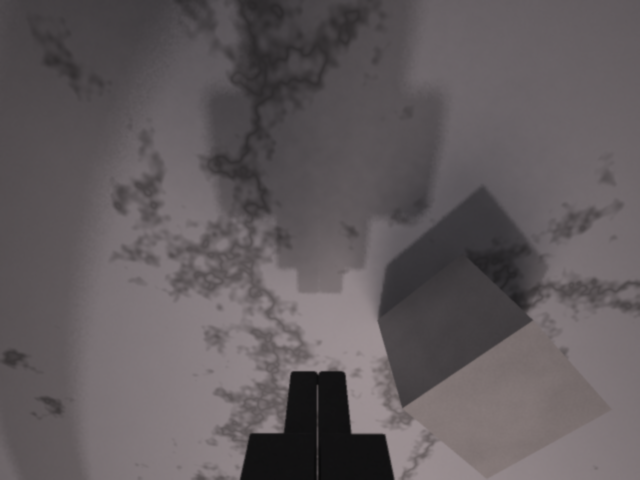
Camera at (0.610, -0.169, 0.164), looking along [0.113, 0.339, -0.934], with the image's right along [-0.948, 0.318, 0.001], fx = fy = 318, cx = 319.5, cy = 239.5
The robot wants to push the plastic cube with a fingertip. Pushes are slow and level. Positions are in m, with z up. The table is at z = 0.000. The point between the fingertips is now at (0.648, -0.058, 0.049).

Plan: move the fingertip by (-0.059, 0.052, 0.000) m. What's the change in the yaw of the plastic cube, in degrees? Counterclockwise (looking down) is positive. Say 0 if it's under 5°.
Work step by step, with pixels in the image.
The push goes from (317, 384) to (461, 431).
In the image, it goes mostly right.
The center of mass is at (473, 356). Projected to the push's height, it's at (490, 383).
The push's line passes below the center of mass.
Pushing right, below the center of mass, turns it counterclockwise.
Answer: 15

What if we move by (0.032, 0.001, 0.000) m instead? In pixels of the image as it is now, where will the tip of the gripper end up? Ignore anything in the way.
(255, 402)

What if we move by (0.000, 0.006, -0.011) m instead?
(321, 375)

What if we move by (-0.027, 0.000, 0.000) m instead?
(374, 370)

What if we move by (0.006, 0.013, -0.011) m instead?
(315, 390)

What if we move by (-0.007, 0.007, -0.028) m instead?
(334, 351)
